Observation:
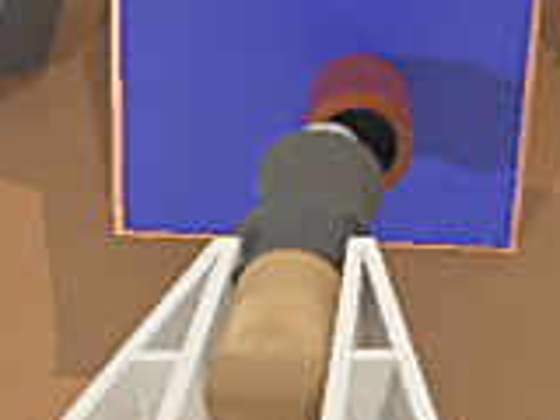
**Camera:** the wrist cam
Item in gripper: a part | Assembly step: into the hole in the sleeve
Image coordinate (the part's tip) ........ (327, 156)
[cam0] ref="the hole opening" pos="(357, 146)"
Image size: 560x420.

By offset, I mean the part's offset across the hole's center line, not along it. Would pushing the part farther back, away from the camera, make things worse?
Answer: Yes

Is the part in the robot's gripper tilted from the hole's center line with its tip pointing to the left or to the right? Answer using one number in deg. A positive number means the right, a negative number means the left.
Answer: 3
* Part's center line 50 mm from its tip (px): (285, 323)
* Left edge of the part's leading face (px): (293, 154)
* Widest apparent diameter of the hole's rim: 82 px
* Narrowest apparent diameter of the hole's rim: 76 px
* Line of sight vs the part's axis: 20°
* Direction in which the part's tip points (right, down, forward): [-0.02, -0.36, 0.93]
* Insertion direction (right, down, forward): [-0.08, -0.36, 0.93]
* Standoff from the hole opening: 0.6 mm
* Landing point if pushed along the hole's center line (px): (327, 155)
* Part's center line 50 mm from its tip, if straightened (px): (315, 323)
